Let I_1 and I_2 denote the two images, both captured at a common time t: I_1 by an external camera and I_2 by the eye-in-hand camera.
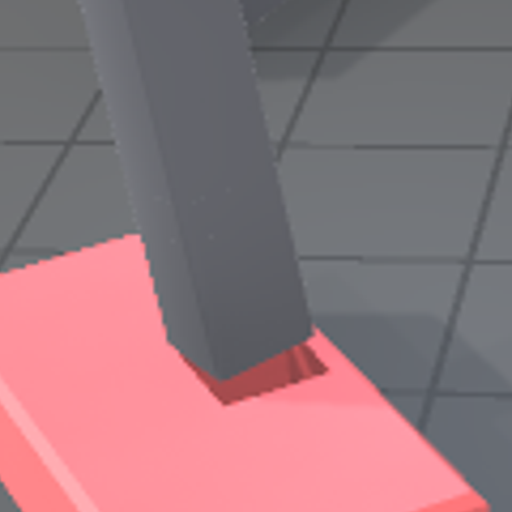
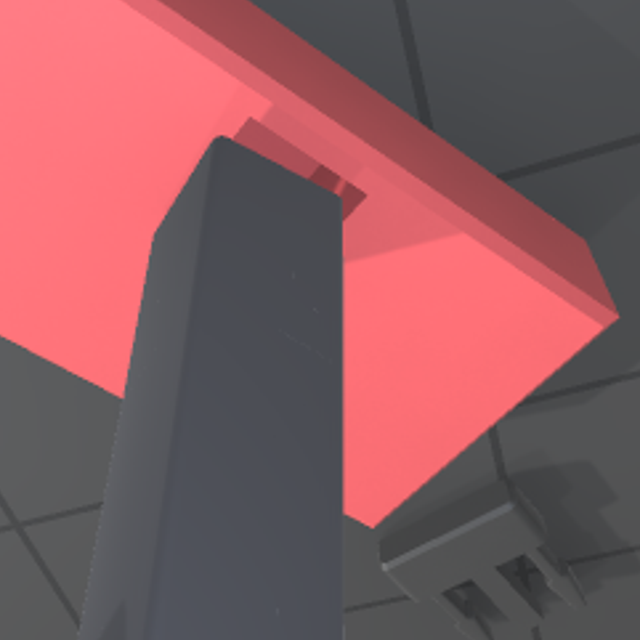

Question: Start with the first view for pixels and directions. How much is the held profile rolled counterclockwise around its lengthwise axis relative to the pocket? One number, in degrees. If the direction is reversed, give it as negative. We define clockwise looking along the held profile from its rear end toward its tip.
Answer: 7
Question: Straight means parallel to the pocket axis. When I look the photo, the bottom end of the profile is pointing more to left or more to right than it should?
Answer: right
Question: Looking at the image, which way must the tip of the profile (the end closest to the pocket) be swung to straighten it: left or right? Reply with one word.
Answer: left
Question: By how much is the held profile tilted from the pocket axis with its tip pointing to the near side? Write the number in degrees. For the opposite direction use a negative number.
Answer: 1
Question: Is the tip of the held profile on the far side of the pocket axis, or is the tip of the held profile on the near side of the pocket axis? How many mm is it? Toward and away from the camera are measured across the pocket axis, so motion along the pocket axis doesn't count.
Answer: 2 mm to the far side
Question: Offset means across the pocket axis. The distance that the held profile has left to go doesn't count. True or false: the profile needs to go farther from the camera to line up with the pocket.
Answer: False
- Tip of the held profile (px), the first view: [240, 337]
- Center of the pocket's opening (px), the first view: [254, 362]
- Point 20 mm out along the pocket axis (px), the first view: [242, 263]
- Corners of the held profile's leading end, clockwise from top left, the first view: [164, 341], [259, 295], [318, 334], [220, 383]
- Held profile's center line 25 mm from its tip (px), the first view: [210, 214]
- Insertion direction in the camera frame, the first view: [0.09, 0.88, 0.47]
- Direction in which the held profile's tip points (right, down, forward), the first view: [0.19, 0.86, 0.46]
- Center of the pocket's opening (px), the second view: [264, 211]
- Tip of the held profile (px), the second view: [245, 221]
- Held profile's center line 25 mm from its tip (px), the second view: [234, 338]
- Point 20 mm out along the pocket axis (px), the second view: [272, 293]
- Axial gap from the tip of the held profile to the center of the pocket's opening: 4 mm
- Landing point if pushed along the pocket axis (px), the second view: [244, 206]
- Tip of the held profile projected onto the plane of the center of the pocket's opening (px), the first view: [242, 357]
